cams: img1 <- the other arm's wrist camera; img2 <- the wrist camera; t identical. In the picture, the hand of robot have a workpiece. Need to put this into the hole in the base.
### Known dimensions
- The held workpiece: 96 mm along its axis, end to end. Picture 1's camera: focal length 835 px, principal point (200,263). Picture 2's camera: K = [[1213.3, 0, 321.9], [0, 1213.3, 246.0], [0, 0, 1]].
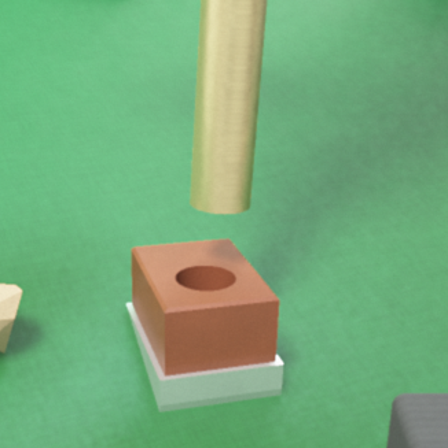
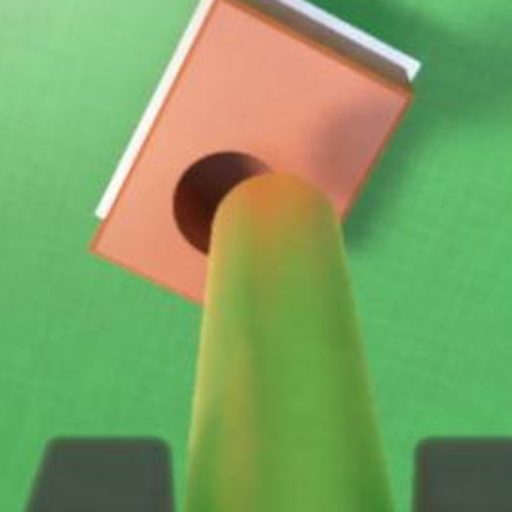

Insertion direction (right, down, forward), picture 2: [0.00, -0.34, 0.94]
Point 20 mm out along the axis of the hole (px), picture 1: (206,217)
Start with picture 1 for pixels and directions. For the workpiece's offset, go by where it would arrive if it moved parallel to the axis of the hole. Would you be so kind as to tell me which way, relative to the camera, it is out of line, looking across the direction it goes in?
Away from the camera
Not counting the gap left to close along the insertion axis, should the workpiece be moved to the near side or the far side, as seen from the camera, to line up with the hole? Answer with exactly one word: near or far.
near
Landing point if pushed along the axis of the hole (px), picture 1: (218,267)
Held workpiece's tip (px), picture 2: (276,234)
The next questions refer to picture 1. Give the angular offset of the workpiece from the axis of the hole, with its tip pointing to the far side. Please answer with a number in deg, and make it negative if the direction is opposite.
-2
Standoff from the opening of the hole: 21.6 mm
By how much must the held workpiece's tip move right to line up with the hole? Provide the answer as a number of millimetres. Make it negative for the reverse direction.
-3.9
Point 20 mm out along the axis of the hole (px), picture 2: (220,249)
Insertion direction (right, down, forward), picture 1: [-0.02, 0.91, 0.40]
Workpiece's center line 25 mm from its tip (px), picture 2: (279,300)
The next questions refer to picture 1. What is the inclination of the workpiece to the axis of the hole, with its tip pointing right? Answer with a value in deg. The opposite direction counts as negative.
-2
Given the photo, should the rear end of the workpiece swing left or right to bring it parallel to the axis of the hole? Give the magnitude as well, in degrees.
2° left
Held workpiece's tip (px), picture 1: (220,204)
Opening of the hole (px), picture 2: (230,206)
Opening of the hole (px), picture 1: (205,277)
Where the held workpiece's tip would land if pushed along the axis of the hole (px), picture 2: (281,190)
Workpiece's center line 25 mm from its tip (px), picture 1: (225,124)
